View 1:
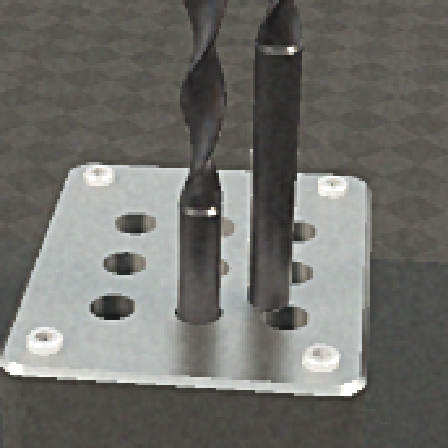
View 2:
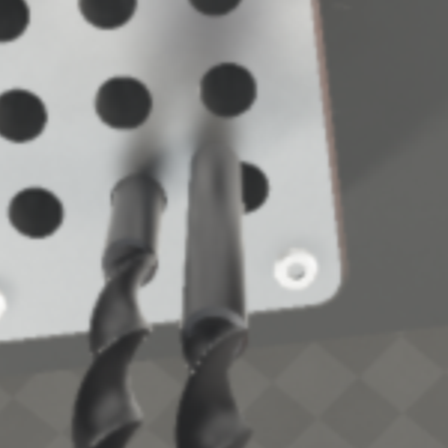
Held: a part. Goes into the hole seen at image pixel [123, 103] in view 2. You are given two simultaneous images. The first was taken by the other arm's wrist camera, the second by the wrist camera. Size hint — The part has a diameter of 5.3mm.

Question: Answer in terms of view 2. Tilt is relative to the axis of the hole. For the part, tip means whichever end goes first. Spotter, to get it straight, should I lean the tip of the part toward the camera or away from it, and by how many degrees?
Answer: Away from the camera, 2°

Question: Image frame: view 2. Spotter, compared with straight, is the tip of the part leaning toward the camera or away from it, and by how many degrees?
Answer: Toward the camera, 2°

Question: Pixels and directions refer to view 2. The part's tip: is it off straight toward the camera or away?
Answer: Toward, by 2°.

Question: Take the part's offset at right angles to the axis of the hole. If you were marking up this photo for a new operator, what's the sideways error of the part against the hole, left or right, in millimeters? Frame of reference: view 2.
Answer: Right, 9.9 mm

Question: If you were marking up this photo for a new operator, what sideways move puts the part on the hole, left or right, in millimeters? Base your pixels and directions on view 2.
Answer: Left, 9.9 mm

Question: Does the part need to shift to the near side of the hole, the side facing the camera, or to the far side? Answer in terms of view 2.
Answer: near

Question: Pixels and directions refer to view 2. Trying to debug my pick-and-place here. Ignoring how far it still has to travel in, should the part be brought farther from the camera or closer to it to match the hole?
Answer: Closer

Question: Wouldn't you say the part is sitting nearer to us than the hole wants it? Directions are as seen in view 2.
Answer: No
